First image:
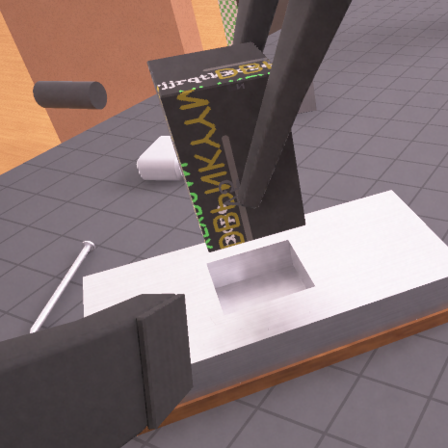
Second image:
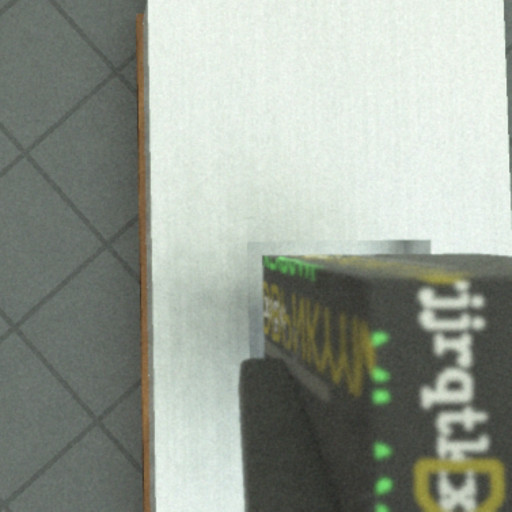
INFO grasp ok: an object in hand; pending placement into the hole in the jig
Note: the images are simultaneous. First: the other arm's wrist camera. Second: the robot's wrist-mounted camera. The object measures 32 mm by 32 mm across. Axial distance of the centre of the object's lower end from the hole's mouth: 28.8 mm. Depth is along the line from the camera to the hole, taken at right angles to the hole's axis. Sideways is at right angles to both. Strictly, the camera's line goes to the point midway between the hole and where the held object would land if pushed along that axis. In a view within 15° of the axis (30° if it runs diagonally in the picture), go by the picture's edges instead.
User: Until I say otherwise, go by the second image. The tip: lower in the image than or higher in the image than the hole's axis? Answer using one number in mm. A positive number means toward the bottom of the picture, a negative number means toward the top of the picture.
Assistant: 2
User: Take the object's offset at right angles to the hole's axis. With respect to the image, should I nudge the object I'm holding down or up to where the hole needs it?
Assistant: up
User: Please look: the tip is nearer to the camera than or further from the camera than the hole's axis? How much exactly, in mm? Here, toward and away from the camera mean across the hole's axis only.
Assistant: Nearer, 4 mm
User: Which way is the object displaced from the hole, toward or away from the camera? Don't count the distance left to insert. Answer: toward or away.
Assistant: toward
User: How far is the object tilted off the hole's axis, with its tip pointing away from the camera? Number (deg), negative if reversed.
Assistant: 1
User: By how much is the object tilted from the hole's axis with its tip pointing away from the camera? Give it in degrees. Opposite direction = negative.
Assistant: 1
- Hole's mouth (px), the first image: (258, 274)
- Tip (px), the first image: (246, 215)
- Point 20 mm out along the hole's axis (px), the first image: (247, 230)
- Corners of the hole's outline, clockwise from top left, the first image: (206, 263), (288, 239), (315, 286), (224, 315)
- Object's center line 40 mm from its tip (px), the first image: (218, 99)
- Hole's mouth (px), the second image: (341, 332)
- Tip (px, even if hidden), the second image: (371, 362)
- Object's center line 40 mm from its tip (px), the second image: (503, 431)
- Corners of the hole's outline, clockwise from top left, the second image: (247, 241), (431, 239), (436, 425), (251, 427)
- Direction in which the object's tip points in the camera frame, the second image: [0.03, 0.04, 1.00]
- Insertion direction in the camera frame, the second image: [0.01, 0.05, 1.00]
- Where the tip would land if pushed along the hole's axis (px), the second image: (318, 335)
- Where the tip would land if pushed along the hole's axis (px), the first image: (262, 280)
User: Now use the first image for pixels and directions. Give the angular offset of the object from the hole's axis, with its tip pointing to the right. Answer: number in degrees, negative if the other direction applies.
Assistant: 0
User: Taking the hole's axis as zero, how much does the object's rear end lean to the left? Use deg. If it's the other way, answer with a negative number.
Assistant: 0
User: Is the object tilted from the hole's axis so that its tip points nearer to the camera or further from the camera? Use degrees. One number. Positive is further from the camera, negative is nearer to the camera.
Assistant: 1
